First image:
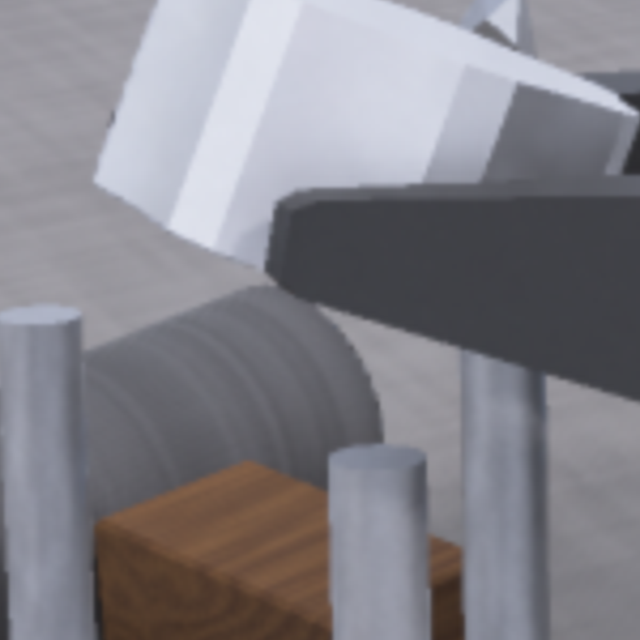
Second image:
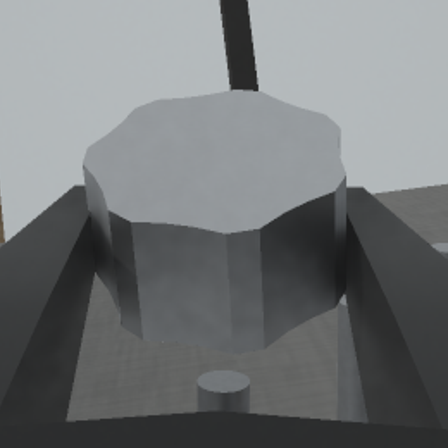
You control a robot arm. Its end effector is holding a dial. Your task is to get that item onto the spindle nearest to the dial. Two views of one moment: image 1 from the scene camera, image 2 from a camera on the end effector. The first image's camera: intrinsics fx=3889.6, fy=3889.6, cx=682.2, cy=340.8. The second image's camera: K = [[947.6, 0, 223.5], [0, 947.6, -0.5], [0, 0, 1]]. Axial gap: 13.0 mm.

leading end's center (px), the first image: (325, 264)
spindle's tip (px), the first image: (377, 457)
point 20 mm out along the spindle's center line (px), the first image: (370, 150)
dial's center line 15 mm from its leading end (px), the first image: (407, 41)
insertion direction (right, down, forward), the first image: [0.00, 0.97, 0.23]
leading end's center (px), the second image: (223, 264)
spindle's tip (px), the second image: (223, 381)
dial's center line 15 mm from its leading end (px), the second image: (216, 160)
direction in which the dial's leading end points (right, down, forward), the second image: [0.05, 0.92, 0.38]
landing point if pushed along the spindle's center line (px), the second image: (222, 370)
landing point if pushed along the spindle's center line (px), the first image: (331, 463)
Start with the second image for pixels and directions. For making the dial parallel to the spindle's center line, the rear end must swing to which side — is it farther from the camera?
yes
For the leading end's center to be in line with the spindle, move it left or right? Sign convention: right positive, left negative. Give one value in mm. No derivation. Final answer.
0.1
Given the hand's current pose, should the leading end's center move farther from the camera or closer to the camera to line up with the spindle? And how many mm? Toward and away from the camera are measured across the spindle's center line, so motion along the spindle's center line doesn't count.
closer, 3.2 mm
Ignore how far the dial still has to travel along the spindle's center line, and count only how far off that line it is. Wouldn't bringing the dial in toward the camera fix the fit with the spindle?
Yes
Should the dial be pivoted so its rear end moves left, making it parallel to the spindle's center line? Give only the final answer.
no
